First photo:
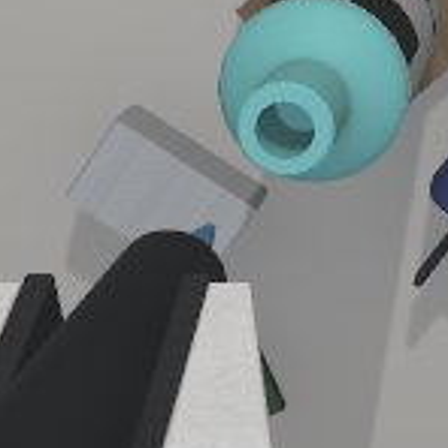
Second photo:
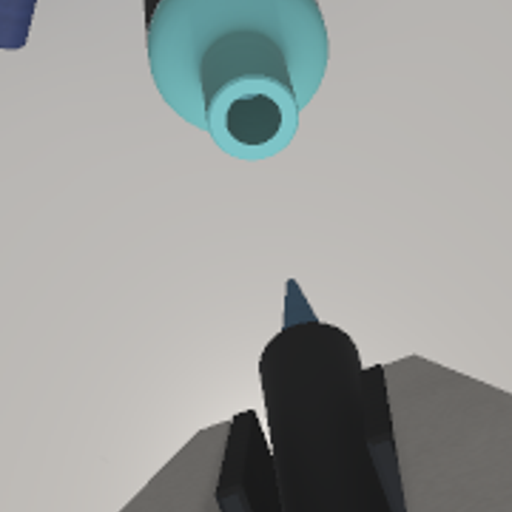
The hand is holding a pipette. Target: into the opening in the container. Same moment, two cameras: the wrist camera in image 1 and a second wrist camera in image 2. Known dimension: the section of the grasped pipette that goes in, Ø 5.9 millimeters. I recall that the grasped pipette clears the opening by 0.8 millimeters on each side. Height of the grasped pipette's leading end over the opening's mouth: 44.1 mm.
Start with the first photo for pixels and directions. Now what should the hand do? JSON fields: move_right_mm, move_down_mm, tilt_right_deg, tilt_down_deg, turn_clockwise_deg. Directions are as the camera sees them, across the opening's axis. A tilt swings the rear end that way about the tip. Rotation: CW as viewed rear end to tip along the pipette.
{"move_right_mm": 0.2, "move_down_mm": 0.1, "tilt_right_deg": 0, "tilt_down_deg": 0, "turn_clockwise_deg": 0}

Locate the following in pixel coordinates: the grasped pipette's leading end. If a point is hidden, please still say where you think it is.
(209, 228)

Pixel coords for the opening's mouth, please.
(284, 130)

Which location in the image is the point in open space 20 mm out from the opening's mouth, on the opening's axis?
(256, 169)

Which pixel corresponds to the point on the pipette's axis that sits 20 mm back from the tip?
(162, 295)

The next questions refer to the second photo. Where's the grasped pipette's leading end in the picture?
(291, 283)

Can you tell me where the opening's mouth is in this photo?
(253, 119)

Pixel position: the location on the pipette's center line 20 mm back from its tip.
(313, 383)

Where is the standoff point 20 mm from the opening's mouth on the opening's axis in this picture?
(267, 185)

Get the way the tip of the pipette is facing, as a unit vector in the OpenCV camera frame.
[-0.12, -0.51, 0.85]

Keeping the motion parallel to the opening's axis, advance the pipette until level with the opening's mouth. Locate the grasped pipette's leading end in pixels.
(255, 119)

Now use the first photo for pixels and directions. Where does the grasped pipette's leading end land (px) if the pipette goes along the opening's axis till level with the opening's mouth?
(282, 129)
